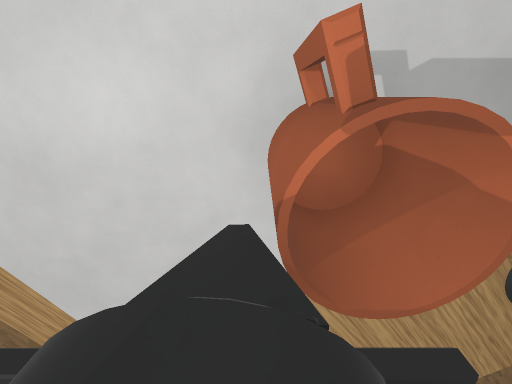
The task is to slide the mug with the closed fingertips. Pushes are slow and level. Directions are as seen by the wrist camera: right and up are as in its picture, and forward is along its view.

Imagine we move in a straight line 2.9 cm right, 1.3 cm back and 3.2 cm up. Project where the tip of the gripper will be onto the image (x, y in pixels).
(308, 158)

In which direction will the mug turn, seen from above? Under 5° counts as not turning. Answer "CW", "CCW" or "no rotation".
CW

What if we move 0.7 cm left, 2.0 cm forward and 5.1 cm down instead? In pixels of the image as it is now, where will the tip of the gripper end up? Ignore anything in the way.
(228, 316)

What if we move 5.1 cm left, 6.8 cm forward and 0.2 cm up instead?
(179, 213)
